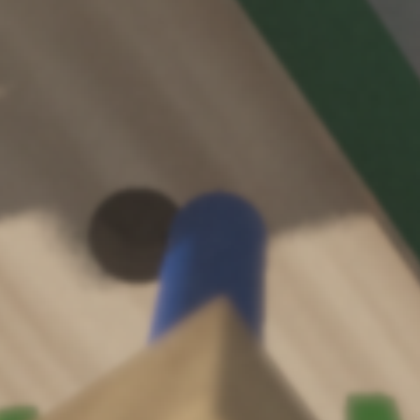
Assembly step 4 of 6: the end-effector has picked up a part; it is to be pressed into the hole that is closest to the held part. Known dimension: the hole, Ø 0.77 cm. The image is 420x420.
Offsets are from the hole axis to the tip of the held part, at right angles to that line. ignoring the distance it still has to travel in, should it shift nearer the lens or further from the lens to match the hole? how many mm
further from the lens, 1.5 mm

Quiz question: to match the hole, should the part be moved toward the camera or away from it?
Away from it

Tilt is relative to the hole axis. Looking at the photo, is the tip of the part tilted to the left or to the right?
To the right.

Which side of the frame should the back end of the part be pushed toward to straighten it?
Right

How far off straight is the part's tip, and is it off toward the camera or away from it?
2°, toward the camera

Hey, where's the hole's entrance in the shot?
(138, 236)

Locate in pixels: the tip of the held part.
(218, 238)

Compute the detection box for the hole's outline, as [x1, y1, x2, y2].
[87, 186, 189, 285]

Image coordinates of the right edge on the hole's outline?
(189, 235)

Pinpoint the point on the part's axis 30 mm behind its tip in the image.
(199, 402)

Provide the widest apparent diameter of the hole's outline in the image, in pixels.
102 px

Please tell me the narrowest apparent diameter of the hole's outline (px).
98 px

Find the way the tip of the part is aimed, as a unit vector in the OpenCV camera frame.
[0.01, -0.42, 0.91]

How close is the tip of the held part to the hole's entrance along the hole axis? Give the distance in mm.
6.4 mm

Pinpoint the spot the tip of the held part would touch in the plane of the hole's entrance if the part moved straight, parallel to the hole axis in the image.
(216, 215)

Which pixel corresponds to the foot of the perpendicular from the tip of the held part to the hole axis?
(137, 261)
